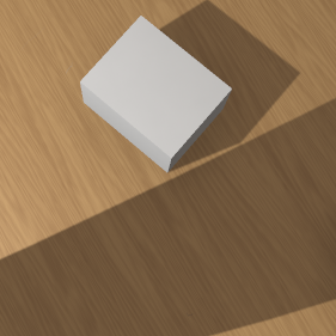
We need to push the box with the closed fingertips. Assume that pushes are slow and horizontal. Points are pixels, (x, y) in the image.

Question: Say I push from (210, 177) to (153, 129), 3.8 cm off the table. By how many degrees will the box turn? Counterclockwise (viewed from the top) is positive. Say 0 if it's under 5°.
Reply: -15
